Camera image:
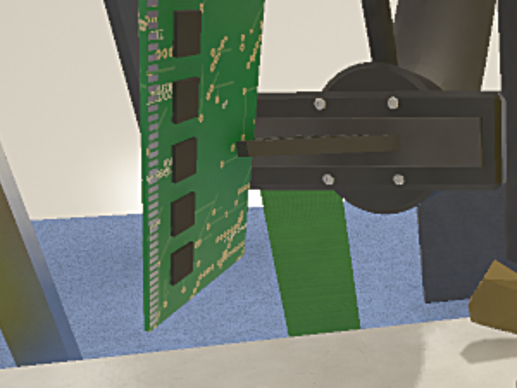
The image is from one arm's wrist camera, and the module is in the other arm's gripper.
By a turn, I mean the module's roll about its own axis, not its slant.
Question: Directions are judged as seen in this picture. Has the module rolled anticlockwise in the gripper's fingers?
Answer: no
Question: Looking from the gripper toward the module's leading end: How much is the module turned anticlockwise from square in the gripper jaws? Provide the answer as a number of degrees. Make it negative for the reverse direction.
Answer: +19
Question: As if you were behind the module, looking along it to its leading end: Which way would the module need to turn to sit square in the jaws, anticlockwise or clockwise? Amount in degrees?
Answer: clockwise, 19 deg
